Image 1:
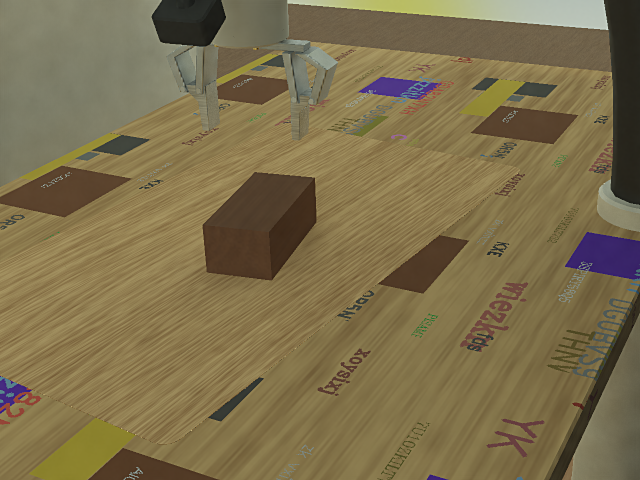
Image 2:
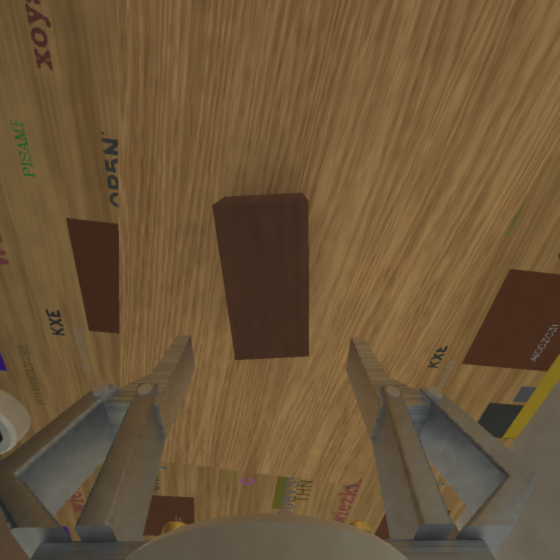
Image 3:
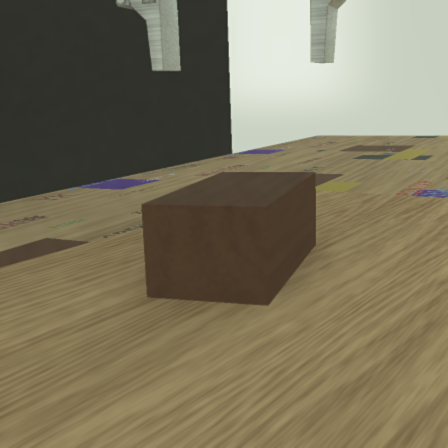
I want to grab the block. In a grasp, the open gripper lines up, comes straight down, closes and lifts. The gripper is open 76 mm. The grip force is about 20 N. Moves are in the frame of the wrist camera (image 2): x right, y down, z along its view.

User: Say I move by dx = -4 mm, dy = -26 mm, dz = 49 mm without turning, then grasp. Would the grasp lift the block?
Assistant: No

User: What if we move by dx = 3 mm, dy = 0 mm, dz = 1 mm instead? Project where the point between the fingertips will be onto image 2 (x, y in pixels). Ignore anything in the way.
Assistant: (277, 352)

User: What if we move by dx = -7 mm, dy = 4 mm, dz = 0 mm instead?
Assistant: (256, 362)

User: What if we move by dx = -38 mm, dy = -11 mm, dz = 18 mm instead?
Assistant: (203, 324)

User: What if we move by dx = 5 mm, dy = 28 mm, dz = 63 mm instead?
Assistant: (281, 368)
